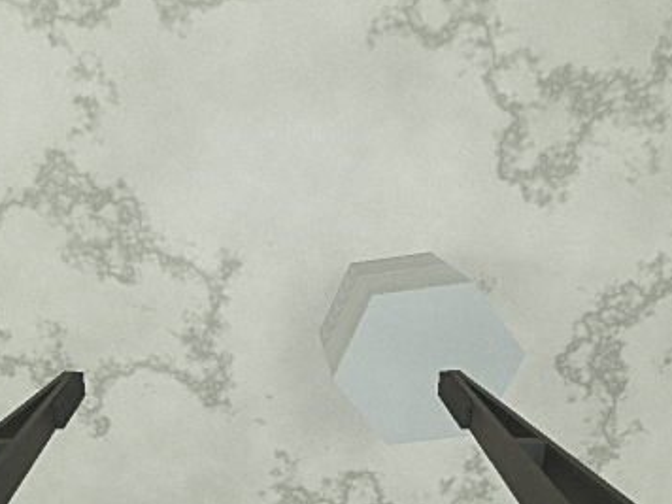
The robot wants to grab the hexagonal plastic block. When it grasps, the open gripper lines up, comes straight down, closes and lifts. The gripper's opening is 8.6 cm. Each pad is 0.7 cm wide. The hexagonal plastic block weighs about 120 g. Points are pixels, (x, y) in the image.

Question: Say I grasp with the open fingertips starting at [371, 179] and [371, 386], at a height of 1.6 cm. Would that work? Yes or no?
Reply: No
